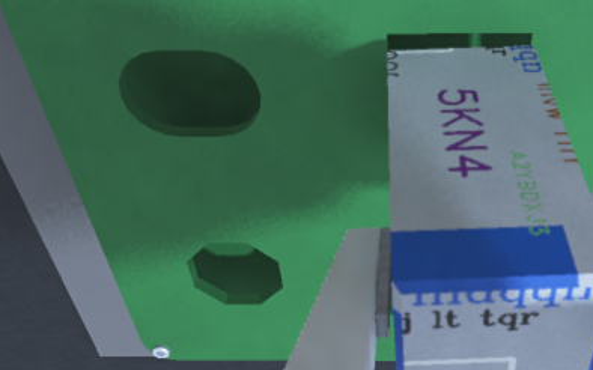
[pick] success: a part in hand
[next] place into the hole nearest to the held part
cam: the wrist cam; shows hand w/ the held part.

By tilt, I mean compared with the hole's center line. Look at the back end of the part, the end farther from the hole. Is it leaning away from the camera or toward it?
Away
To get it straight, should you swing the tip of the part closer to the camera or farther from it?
farther
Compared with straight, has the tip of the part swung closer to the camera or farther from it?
closer
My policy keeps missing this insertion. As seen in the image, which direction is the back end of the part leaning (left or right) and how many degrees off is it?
Right, 2.2 degrees
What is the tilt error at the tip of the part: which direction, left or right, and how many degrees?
Left, 2.2°
